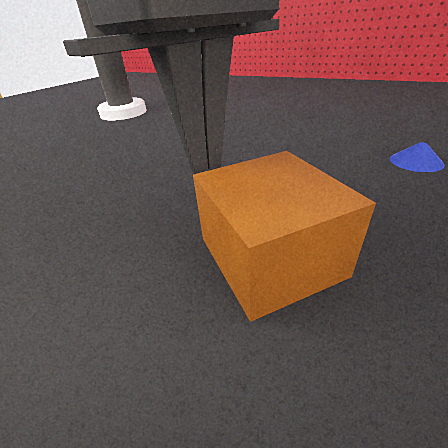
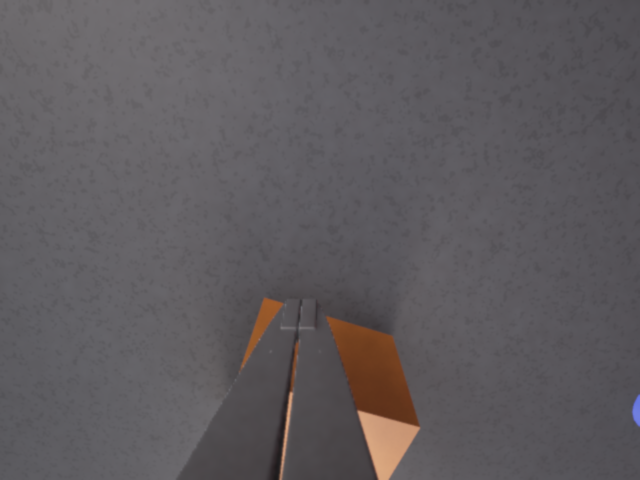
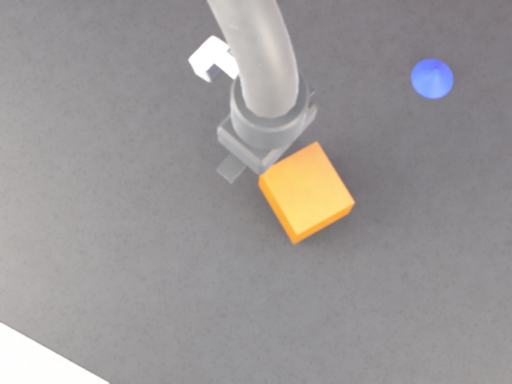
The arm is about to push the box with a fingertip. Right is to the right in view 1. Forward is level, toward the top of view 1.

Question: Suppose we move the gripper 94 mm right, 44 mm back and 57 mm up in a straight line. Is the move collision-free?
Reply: No
